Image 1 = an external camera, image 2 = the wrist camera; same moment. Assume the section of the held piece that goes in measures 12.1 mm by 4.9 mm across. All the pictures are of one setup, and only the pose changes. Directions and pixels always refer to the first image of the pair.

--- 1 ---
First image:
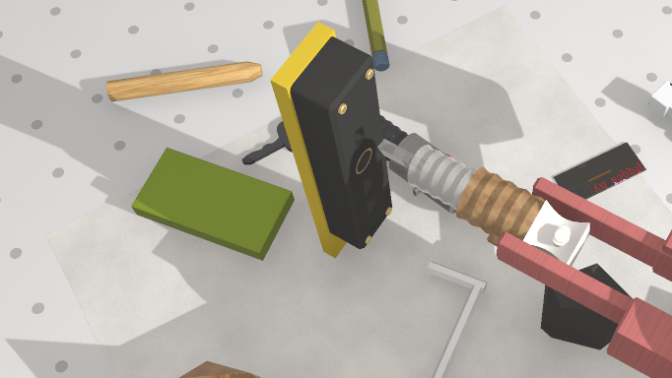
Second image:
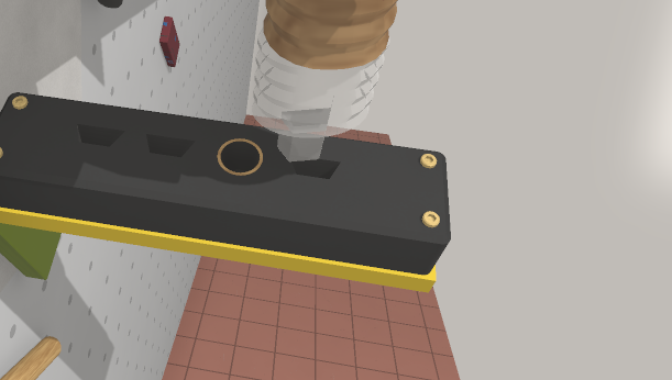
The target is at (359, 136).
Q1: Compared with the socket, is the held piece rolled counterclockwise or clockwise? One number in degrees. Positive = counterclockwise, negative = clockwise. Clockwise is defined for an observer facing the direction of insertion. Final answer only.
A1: 16

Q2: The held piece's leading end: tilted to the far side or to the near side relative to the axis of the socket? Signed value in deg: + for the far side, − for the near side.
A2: 0

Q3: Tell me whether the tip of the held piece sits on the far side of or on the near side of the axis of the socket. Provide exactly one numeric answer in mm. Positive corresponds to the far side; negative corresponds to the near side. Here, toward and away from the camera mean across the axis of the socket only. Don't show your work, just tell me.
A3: 5.0
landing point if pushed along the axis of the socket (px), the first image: (364, 136)

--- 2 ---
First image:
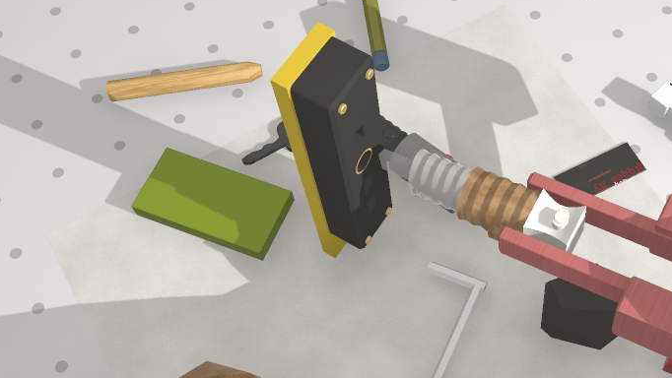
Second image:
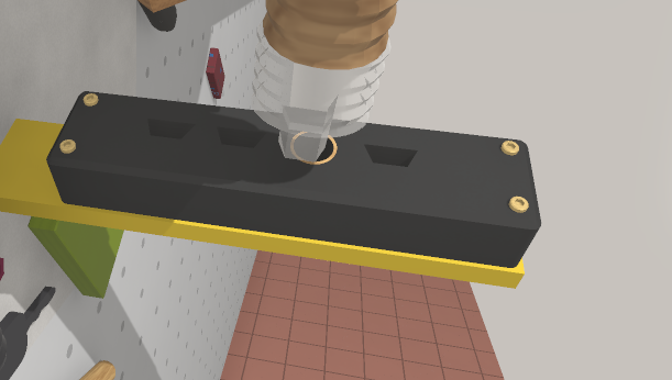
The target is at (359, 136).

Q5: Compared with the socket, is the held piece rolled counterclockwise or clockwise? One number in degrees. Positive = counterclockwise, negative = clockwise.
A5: 1

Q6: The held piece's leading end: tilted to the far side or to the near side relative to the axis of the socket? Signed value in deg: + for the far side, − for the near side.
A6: 2

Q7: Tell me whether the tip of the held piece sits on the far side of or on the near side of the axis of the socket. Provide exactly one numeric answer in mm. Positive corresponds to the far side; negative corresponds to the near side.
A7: 24.1
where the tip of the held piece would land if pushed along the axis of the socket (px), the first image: (373, 152)

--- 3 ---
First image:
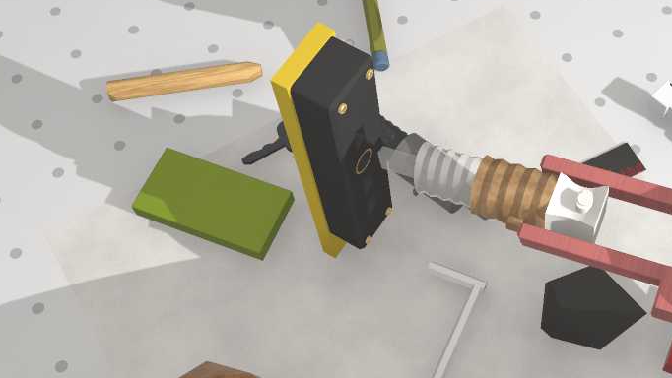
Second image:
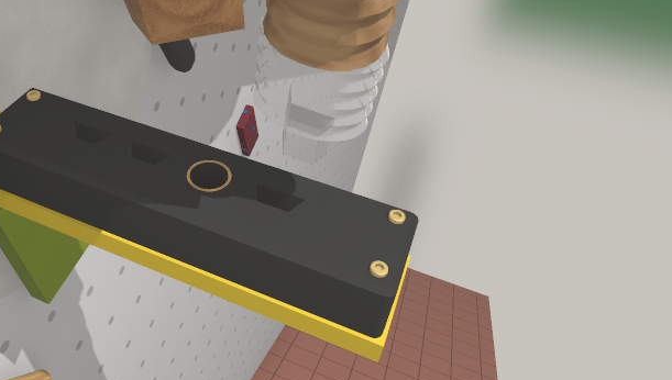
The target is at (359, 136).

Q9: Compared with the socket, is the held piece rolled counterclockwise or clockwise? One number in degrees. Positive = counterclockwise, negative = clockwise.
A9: 0

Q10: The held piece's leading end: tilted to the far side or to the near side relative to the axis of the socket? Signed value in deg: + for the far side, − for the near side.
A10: 0

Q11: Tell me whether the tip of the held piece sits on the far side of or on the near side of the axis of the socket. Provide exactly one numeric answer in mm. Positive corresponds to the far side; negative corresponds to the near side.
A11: -5.2
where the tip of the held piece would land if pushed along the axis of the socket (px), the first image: (352, 140)
